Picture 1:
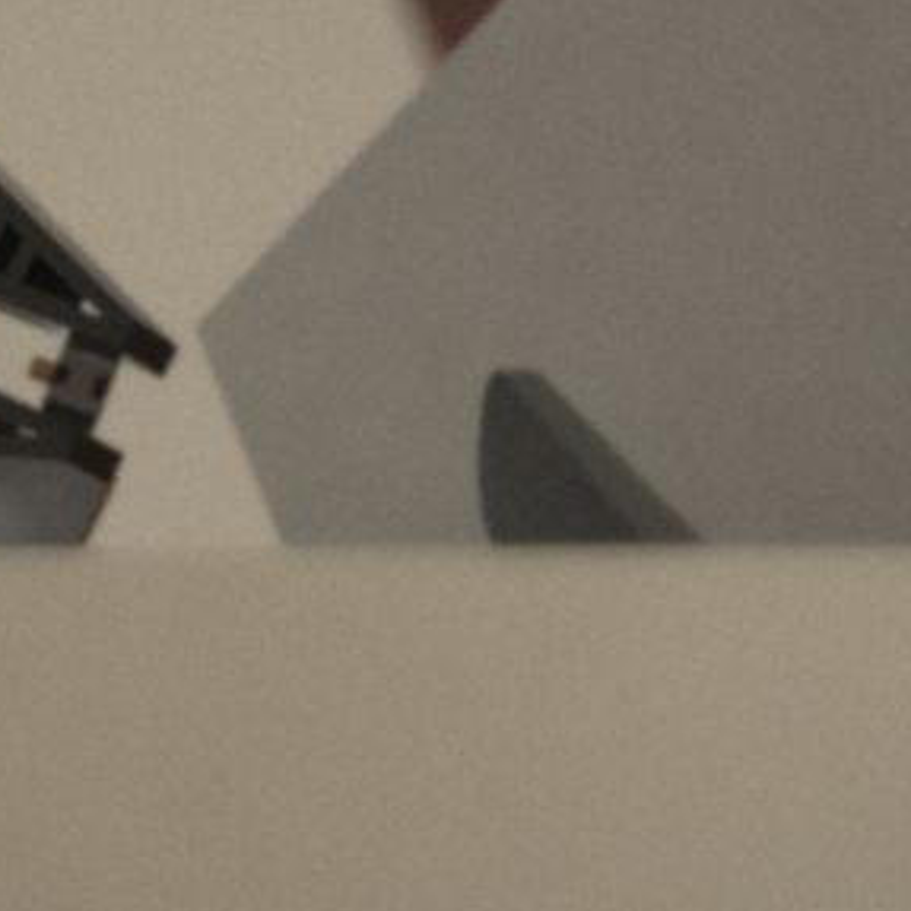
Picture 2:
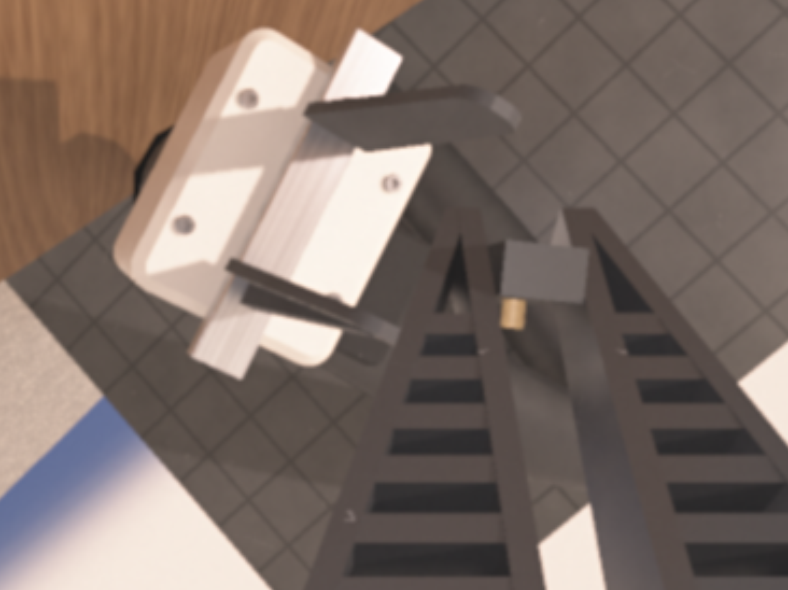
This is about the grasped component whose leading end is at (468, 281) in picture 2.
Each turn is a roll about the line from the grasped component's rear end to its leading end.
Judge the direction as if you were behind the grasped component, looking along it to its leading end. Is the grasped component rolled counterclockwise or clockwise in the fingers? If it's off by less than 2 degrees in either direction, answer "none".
clockwise
